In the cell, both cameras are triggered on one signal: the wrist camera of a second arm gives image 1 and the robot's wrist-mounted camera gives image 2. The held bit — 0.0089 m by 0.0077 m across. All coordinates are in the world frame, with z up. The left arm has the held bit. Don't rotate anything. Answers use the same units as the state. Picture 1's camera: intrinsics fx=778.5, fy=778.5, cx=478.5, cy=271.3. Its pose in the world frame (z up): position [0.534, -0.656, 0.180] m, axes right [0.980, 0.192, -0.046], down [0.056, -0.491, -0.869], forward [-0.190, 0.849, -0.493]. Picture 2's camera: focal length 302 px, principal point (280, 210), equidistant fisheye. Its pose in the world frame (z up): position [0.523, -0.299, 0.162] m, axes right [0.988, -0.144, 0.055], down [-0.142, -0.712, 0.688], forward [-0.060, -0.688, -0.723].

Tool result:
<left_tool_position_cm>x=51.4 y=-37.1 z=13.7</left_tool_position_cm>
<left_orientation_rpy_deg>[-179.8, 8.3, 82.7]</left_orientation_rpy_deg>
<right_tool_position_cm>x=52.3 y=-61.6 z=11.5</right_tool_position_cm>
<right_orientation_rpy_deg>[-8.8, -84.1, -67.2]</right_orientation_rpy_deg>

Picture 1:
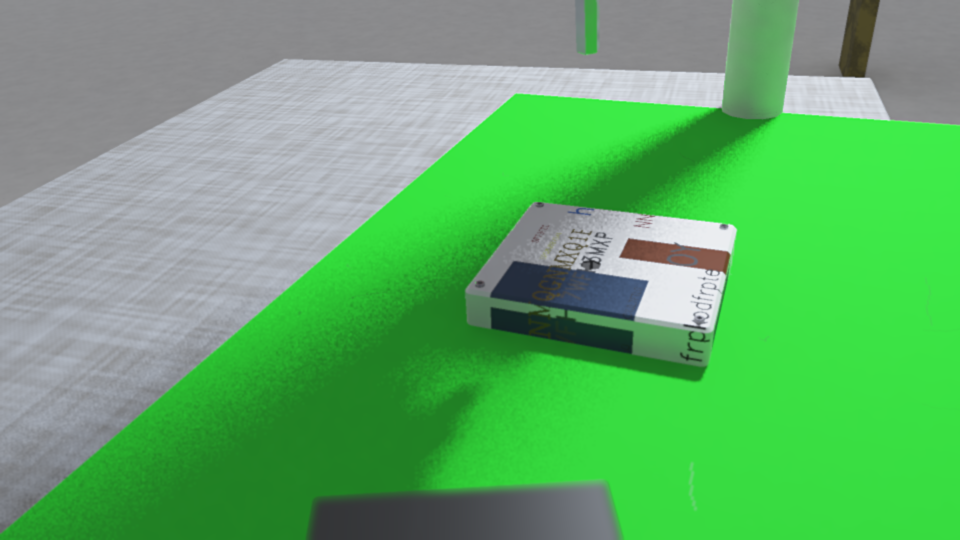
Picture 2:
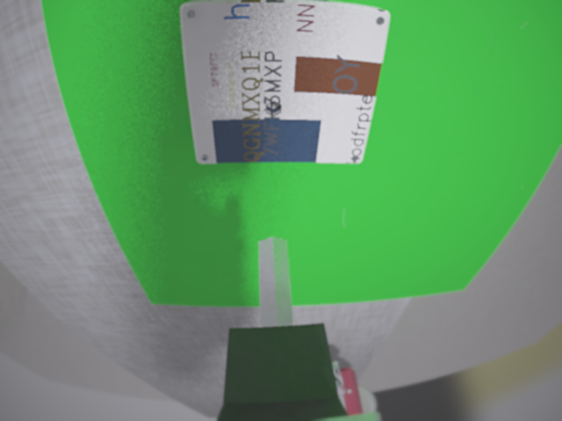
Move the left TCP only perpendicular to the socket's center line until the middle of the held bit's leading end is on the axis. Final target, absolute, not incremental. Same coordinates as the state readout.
x=51.7 y=-37.2 z=13.7
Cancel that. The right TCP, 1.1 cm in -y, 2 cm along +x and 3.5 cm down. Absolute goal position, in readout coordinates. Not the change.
x=54.3 y=-62.7 z=8.0
